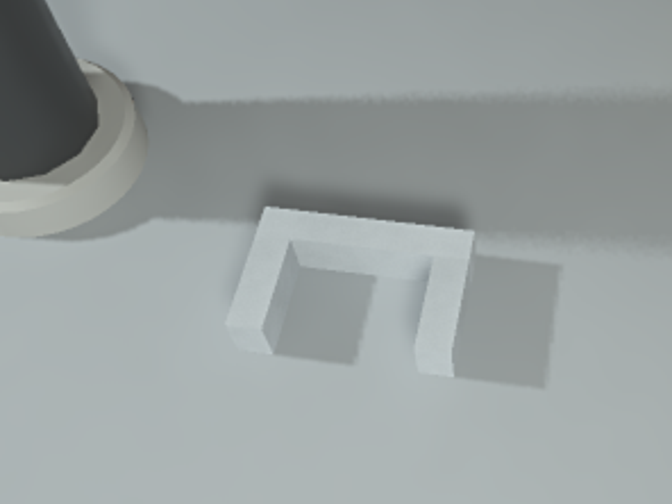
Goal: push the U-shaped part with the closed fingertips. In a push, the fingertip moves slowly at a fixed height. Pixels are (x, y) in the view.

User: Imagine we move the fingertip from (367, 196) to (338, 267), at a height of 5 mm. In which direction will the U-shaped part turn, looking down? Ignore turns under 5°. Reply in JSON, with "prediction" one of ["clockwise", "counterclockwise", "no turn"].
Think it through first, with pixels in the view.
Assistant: In the view, it goes mostly down.
The center of mass is at (361, 275). Projected to the push's height, it's at (363, 281).
The push's line passes left of the center of mass.
Pushing down, left of the center of mass, turns it counterclockwise.
Answer: {"prediction": "counterclockwise"}
